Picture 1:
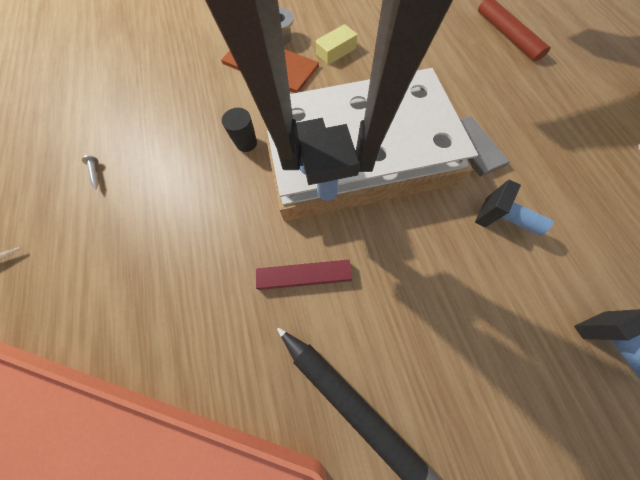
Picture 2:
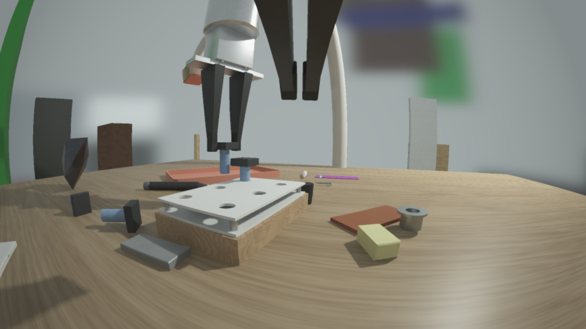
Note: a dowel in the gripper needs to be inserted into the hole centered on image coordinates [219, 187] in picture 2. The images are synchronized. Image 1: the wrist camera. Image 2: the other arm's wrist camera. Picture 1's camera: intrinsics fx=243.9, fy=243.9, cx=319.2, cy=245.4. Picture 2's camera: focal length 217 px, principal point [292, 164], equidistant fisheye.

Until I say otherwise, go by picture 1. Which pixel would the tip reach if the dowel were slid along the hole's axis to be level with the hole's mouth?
[327, 198]
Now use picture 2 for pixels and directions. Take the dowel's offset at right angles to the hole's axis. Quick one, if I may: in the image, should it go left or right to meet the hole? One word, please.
left
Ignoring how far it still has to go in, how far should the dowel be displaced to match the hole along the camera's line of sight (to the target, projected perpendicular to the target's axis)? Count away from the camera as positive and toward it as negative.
-44 mm
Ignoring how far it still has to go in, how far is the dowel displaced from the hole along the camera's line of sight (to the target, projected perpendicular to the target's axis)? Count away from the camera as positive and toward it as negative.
+44 mm
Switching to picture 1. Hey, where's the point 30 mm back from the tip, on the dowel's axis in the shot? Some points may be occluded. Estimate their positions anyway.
[327, 156]
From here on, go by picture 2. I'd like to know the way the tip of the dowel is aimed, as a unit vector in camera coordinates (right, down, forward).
[-0.02, 0.99, 0.10]
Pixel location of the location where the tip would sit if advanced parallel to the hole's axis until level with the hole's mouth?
[225, 179]
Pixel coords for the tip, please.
[224, 173]
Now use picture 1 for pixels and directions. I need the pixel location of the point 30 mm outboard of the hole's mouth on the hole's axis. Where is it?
[388, 113]
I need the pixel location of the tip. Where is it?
[327, 191]
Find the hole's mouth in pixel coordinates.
[377, 153]
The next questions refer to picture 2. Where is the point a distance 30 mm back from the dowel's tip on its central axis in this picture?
[224, 146]
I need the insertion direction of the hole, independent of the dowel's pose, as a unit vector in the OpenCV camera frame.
[-0.02, 0.99, 0.10]
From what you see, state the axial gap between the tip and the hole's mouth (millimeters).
7 mm
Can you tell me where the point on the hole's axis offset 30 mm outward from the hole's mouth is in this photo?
[218, 155]
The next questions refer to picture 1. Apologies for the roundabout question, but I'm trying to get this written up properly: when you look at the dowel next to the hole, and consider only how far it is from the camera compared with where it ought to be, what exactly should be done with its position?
Move it farther from the camera
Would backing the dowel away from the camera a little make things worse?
No
